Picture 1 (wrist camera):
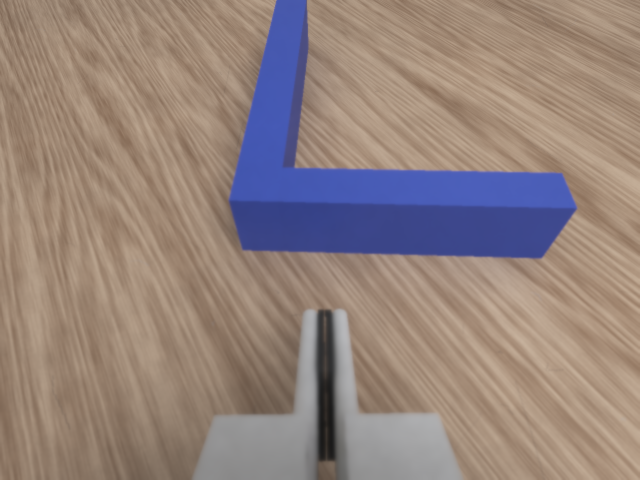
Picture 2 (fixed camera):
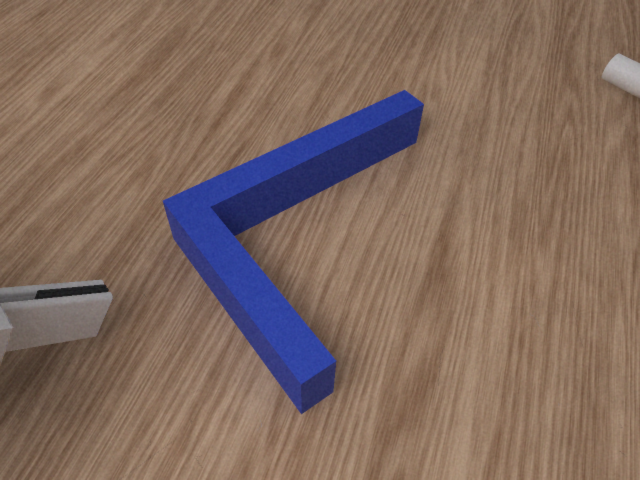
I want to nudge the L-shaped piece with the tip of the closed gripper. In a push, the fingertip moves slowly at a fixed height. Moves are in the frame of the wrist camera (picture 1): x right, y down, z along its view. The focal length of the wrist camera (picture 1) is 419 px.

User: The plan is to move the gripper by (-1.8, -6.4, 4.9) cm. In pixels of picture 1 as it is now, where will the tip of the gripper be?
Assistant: (272, 134)

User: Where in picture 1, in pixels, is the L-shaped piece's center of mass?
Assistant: (325, 138)

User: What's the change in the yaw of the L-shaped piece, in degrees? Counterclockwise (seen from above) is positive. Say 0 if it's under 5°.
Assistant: -11
